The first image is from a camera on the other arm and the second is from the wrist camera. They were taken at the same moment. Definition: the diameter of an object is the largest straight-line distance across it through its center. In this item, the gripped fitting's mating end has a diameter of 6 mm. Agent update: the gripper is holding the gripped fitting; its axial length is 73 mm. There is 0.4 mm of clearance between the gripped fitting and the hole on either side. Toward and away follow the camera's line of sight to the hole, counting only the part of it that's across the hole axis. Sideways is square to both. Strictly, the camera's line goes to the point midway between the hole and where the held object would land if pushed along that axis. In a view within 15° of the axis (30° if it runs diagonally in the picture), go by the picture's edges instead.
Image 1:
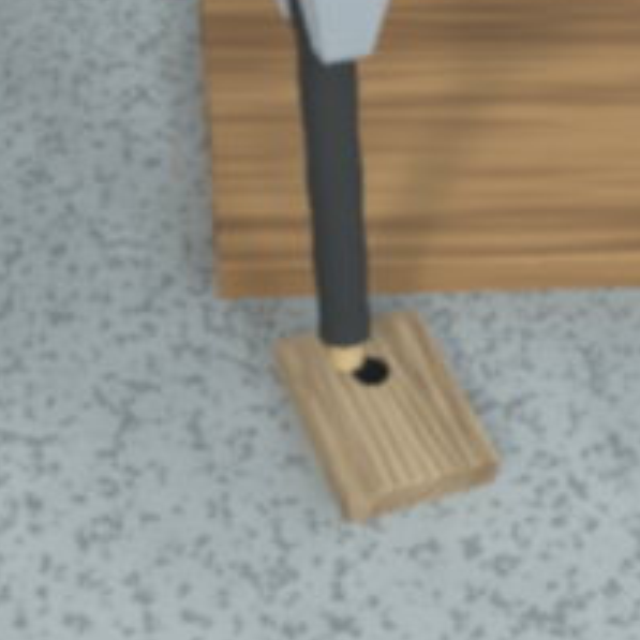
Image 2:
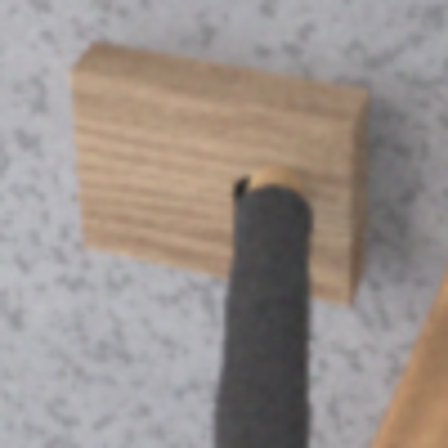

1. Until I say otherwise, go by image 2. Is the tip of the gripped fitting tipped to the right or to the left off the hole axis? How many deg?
Left, 14 degrees

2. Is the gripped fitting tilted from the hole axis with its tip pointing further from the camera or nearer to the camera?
Further

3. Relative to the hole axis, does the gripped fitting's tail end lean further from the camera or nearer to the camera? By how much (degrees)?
Nearer, 7 degrees

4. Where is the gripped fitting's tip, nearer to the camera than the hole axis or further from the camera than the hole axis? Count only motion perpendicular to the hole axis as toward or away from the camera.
Nearer

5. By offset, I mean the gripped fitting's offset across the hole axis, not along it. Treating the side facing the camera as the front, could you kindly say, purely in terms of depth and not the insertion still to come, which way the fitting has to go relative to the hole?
Toward the back

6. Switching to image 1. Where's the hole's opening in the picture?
[370, 371]

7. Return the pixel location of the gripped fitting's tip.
[347, 361]

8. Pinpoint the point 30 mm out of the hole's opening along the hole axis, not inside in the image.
[385, 249]

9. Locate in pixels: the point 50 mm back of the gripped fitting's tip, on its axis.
[329, 95]

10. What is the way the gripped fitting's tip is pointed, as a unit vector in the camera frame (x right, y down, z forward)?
[0.05, 0.79, 0.61]

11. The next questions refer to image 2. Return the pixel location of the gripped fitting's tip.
[274, 185]

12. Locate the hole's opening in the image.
[258, 199]

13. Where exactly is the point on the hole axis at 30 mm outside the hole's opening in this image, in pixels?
[165, 383]

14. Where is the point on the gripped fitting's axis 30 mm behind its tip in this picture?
[264, 376]

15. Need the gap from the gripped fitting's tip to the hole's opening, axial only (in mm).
1.1 mm

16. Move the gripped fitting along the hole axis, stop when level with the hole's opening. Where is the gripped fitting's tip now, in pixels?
[277, 179]

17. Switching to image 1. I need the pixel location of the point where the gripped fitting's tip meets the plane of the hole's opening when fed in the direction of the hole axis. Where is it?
[346, 365]
